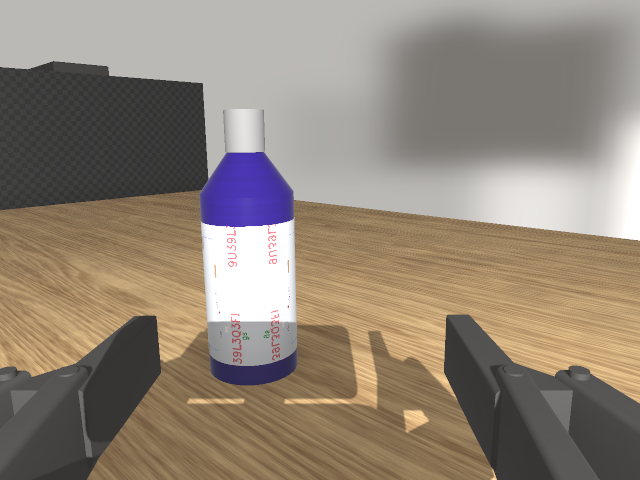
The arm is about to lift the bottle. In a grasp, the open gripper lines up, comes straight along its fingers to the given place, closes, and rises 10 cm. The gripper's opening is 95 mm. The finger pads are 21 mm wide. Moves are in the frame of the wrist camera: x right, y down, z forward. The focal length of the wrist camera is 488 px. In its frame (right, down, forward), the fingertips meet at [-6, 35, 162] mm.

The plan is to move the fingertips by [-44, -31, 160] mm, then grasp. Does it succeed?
No.
